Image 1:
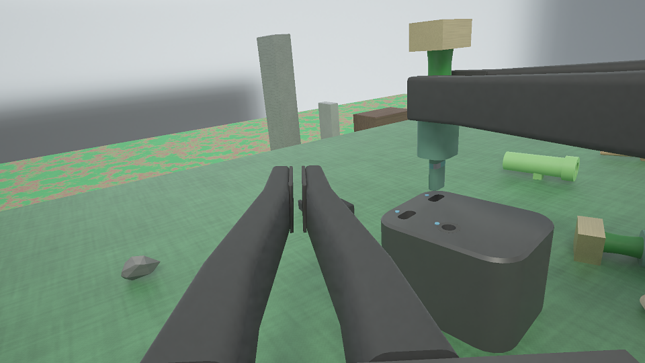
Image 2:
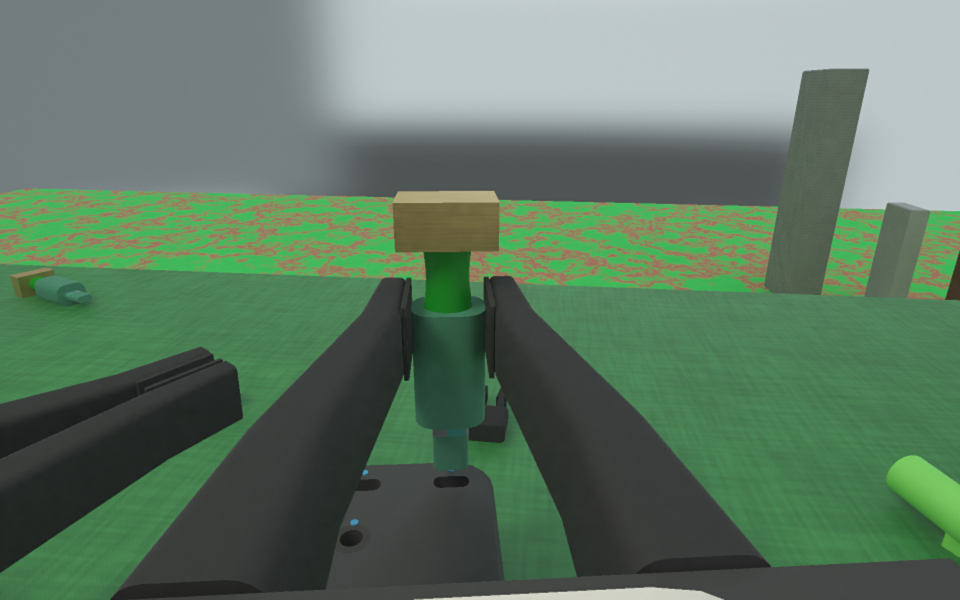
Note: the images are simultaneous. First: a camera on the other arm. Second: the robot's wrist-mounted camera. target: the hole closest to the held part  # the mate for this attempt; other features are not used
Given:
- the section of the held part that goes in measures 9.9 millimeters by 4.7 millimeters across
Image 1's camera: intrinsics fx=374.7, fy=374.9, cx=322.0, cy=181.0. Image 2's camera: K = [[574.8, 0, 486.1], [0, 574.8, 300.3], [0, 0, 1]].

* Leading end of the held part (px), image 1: (436, 187)
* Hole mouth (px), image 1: (436, 197)
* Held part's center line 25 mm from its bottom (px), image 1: (437, 138)
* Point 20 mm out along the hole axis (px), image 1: (437, 159)
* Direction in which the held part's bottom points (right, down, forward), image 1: [0.08, 0.94, 0.33]
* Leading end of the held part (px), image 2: (451, 465)
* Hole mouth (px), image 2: (451, 481)
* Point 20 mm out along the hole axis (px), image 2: (450, 421)
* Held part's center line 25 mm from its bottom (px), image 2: (449, 387)
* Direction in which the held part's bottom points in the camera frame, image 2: [-0.01, 0.94, 0.34]
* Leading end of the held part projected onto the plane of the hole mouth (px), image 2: (451, 481)
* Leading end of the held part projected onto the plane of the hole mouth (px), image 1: (436, 197)
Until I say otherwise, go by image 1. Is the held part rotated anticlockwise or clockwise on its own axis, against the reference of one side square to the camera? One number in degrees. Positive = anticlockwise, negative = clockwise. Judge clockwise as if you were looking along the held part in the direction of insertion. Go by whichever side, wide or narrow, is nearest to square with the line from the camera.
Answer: -30
